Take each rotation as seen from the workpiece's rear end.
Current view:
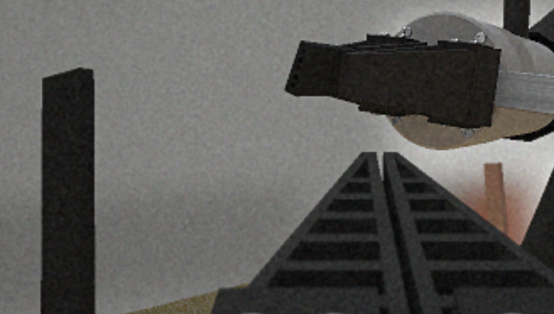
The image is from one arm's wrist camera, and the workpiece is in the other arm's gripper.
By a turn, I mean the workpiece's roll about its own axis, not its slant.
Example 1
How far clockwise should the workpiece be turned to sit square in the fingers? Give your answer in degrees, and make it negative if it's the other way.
+15

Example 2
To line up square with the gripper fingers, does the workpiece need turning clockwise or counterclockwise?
Clockwise
